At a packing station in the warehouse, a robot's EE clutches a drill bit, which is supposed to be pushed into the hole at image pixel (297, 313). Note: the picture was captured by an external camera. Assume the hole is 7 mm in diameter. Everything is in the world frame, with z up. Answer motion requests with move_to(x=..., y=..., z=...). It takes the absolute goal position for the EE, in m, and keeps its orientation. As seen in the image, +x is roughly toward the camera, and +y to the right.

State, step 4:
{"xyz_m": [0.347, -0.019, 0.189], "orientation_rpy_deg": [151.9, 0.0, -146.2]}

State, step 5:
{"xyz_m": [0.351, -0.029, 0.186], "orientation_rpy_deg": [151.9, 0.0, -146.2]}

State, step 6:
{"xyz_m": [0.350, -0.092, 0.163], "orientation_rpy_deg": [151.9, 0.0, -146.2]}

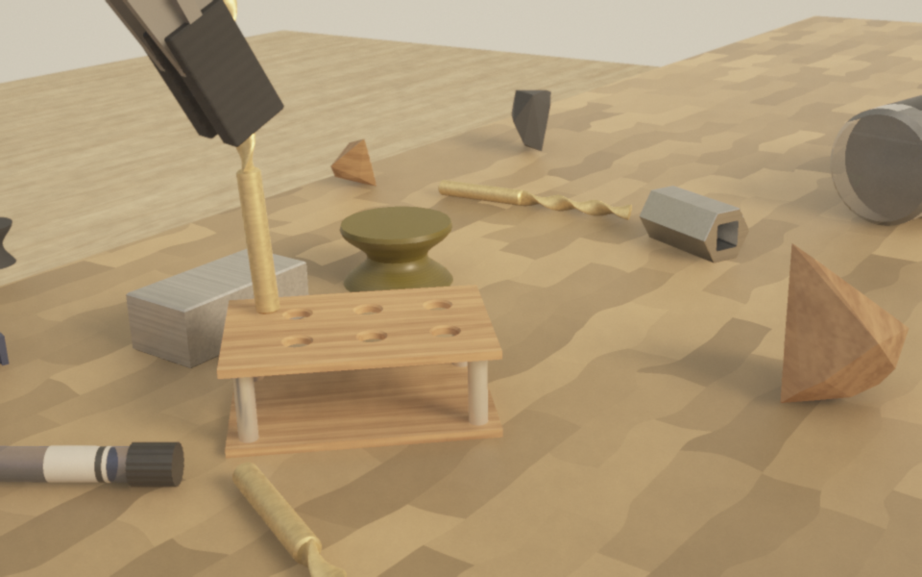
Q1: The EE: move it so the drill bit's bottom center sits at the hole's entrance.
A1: move_to(x=0.352, y=-0.084, z=0.163)

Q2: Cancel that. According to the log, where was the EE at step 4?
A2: [0.347, -0.019, 0.189]

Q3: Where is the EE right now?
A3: [0.350, -0.092, 0.163]
